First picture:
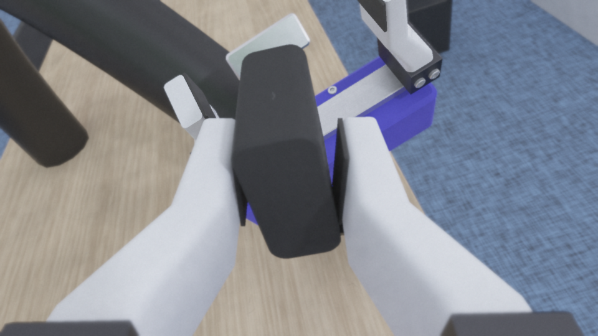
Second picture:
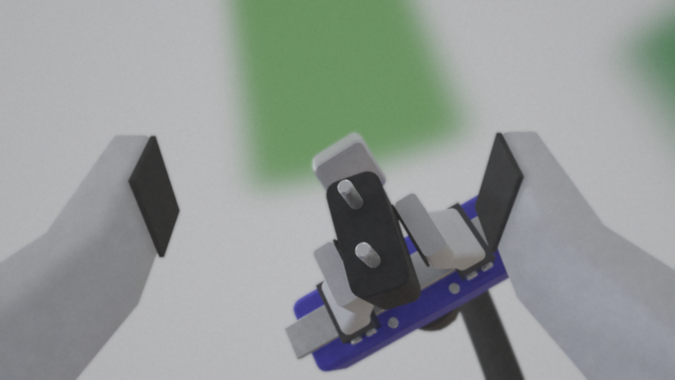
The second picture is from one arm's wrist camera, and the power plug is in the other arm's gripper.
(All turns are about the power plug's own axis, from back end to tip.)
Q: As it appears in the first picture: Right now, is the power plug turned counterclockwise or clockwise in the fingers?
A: Counterclockwise

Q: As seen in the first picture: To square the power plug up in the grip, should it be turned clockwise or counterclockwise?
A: Clockwise

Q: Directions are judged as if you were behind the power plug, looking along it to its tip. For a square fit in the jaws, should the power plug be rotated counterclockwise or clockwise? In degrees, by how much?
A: Clockwise, 12°
